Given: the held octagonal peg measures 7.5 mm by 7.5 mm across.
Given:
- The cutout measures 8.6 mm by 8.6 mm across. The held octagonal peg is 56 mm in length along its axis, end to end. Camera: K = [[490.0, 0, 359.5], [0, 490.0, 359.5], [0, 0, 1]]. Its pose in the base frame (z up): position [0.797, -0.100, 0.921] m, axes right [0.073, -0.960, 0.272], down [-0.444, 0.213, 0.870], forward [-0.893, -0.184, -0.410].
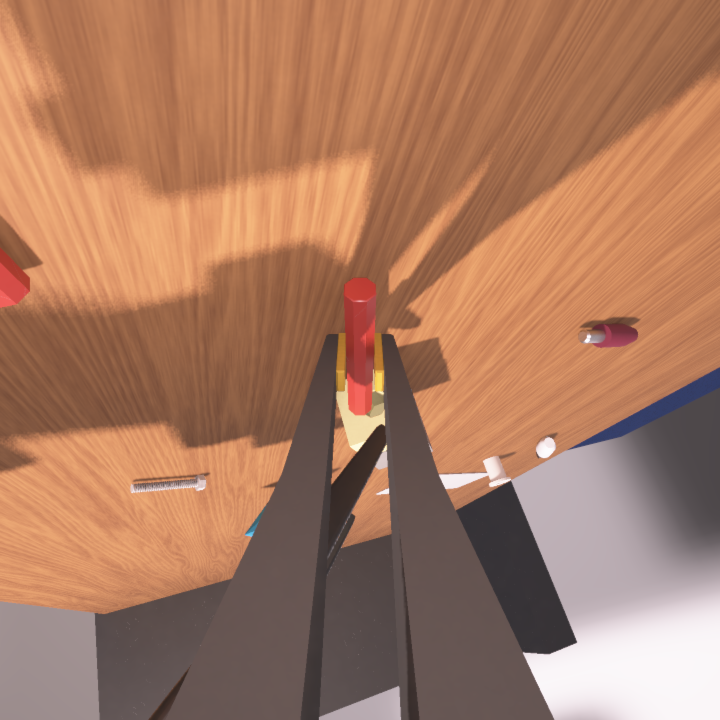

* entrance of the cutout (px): (372, 403)
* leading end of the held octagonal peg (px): (360, 405)
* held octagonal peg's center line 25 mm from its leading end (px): (360, 362)
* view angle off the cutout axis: 20.3 degrees
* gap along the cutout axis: 1.3 mm
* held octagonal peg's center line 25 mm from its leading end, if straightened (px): (338, 381)
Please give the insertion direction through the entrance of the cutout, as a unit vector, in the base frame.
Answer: [-0.95, -0.32, 0.00]
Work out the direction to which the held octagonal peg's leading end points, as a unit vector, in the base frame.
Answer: [-0.99, -0.03, 0.15]
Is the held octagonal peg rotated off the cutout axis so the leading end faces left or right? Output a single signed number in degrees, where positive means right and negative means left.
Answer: -13.7
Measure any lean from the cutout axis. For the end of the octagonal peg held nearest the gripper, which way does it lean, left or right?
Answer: right
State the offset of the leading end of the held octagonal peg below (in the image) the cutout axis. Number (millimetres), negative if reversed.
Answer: 0.8
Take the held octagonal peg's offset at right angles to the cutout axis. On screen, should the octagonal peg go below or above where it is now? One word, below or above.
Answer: above
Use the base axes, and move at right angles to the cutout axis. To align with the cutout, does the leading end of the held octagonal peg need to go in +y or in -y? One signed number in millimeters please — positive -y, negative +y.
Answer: 3.7
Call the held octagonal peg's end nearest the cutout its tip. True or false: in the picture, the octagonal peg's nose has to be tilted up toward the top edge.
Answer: True
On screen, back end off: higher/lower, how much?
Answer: Higher, 12.8°
